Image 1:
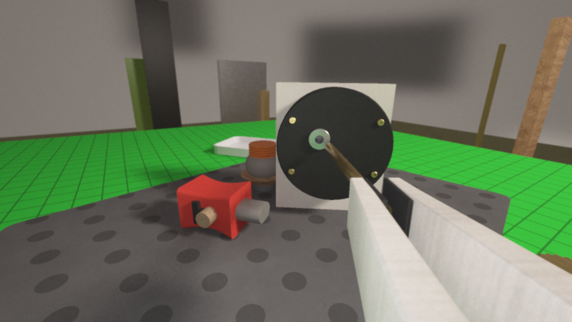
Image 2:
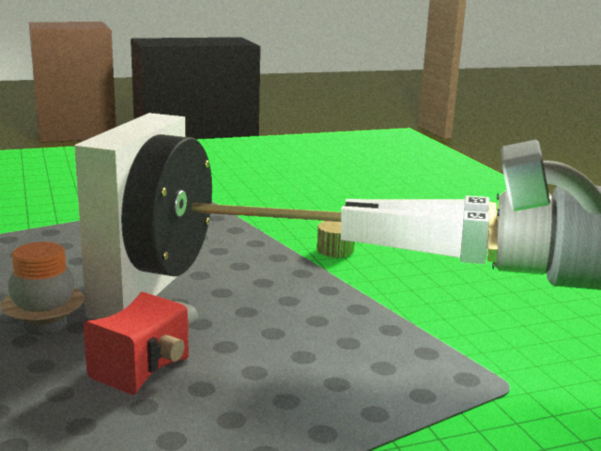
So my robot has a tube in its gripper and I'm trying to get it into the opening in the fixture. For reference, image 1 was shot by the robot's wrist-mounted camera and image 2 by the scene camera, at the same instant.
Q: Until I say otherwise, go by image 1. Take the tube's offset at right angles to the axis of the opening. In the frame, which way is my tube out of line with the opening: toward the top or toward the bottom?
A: bottom
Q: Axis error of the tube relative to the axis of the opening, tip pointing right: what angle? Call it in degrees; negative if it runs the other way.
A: -5
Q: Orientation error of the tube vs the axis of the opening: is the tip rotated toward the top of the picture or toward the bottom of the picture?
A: Down
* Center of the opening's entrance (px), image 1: [319, 139]
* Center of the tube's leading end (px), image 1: [328, 146]
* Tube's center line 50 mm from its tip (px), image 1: [341, 161]
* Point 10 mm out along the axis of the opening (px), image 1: [320, 142]
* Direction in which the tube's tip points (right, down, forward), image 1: [-0.01, -0.26, 0.97]
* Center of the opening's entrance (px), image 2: [181, 203]
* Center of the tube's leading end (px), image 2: [192, 207]
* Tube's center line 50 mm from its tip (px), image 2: [257, 211]
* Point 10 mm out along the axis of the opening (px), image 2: [193, 205]
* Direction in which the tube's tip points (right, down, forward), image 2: [-0.98, -0.06, 0.21]
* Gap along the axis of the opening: 5.5 mm
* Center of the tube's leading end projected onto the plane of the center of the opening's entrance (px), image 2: [186, 206]
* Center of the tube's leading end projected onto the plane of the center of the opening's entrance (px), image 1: [328, 145]
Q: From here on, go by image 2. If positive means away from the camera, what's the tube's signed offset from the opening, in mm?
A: +9.4 mm
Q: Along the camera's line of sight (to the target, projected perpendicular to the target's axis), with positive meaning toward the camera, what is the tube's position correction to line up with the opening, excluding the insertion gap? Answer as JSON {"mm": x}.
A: {"mm": 9.4}
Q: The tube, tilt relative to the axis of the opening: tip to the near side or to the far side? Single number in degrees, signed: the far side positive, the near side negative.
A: -3
